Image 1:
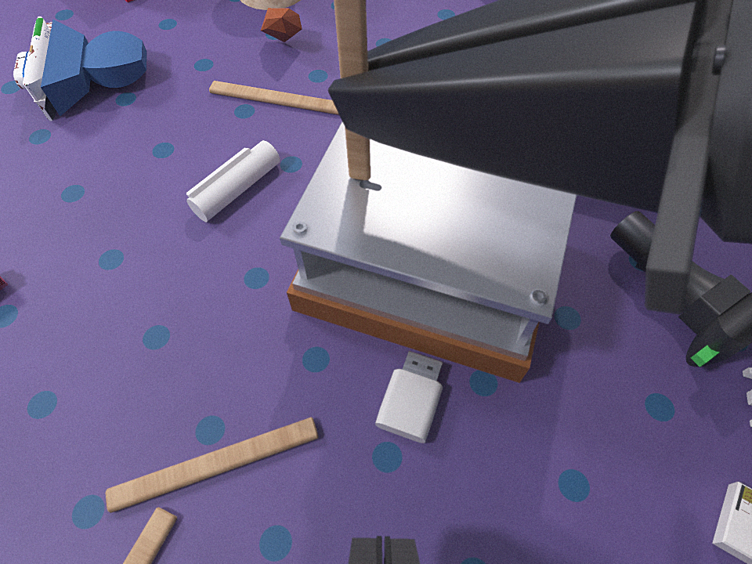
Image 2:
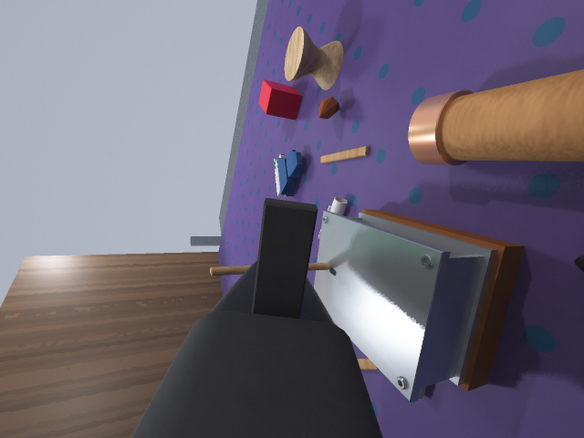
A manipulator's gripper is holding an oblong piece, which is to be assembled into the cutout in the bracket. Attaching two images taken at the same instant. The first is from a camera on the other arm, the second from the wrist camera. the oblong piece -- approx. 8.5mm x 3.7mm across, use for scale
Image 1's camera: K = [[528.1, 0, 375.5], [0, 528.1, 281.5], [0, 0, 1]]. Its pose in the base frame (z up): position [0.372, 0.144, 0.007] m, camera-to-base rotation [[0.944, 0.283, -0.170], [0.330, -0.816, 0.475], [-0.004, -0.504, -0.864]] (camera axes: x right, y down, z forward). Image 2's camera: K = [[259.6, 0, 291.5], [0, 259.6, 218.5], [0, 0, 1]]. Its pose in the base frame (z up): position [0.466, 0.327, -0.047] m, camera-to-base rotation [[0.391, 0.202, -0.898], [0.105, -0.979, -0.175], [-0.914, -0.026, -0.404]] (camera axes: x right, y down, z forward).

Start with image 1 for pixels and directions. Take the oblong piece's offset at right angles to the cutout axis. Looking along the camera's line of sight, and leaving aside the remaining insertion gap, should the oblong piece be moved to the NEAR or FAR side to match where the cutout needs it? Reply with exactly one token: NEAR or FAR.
NEAR
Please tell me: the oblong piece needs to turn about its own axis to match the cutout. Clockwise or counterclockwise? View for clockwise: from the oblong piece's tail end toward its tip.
Clockwise
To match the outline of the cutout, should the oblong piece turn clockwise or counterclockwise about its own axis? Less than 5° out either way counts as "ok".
Clockwise
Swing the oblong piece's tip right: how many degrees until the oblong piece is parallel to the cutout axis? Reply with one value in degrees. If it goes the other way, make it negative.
-0.5
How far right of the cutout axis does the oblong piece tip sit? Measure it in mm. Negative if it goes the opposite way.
-3.9
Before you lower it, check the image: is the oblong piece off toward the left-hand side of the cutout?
Yes
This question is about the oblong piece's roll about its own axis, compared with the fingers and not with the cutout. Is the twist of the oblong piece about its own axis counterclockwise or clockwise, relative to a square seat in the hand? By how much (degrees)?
Counterclockwise, 12.1°
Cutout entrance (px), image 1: (370, 185)
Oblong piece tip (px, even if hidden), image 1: (360, 176)
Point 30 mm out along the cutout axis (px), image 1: (369, 123)
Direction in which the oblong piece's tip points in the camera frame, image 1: [0.01, 0.51, 0.86]
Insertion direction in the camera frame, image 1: [0.00, 0.50, 0.86]
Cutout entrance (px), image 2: (332, 271)
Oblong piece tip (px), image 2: (327, 266)
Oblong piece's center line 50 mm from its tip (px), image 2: (257, 269)
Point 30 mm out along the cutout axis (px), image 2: (291, 274)
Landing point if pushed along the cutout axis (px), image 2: (329, 266)
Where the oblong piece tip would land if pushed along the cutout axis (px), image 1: (360, 178)
